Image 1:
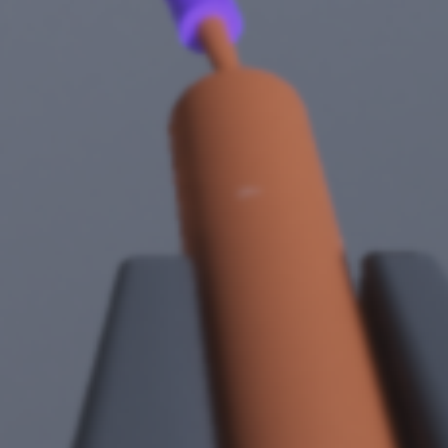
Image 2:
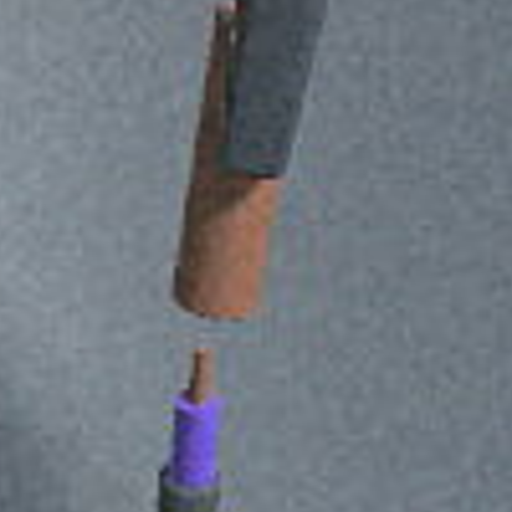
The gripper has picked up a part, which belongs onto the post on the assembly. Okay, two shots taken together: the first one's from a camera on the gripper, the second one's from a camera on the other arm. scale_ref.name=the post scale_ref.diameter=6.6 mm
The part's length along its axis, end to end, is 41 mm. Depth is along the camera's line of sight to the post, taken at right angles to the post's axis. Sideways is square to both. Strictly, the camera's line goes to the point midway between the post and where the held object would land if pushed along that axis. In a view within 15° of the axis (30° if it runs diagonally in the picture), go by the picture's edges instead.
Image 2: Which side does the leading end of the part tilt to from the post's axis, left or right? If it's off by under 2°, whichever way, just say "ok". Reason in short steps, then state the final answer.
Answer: Leading end at [213, 301]
10 mm back along its center line: [225, 234]
If it were straight, that would be at [220, 238]
The difference has a component of 4.6 px right
At about 7.51 px/mm, that's 4.6 / 7.51 = 0.6 mm
Its tail end leans asin(0.6 / 10) = 3° that way, so its leading end points left
Answer: left
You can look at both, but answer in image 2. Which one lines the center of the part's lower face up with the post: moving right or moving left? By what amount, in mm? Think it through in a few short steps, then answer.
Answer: Leading end at [213, 301], post at [202, 349]
Gap along the axis ≈ 7.1 mm
Pushed straight on, it lands at [209, 344]
Its miss has a component of 6.0 px right
Scale that way ≈ 7.29 px/mm
Offset = 6.0 / 7.29 = 0.8 mm
Answer: 0.8 mm left
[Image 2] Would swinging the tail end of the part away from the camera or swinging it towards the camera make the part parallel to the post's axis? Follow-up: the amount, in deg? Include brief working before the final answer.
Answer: If it were straight, the part would be seen about 57° from end-on
It's seen about 65° from end-on
Its tail end leans 65 - 57 = 8° away from the camera, so its leading end points towards the camera
Answer: 8° towards
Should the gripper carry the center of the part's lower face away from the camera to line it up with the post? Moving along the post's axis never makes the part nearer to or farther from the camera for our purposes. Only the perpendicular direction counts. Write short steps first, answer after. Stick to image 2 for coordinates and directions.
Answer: Image 2: leading end at [213, 301], post at [202, 349]
Image 1: leading end at [237, 125], post at [232, 82]
Let g be the gap along the axis, d the offset away from image 2's camera, and s the offset to the right in image 2
s ≈ 0.8 mm
In image 2 it looks 6.7 mm out along the axis: 0.83 g + 0.56 d = 6.7
In image 1 it looks -1.1 mm across the axis (right is positive): -0.93 d + 0.36 s = -1.1
Solving: g = 7.1 mm, d = 1.5 mm
Answer: no
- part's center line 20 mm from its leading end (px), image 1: [268, 287]
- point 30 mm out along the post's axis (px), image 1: [337, 335]
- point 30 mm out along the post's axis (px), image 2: [221, 159]
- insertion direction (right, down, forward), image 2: [-0.07, 0.76, 0.64]
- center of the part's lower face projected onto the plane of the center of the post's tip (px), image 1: [217, 76]
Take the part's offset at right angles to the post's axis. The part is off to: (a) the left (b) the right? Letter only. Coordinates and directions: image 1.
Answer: a
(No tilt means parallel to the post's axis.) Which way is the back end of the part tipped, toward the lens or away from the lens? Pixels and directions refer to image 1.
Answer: Toward the lens
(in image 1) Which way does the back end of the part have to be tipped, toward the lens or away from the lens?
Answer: Away from the lens
